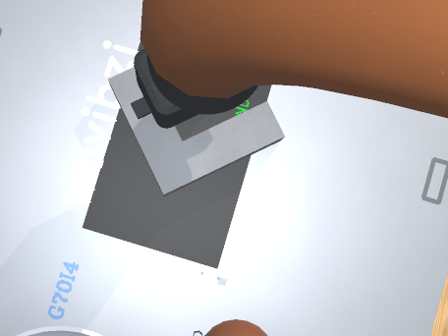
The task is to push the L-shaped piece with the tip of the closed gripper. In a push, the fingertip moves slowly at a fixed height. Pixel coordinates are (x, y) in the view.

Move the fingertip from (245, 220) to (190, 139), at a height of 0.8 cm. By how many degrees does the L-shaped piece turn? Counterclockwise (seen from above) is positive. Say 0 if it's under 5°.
0
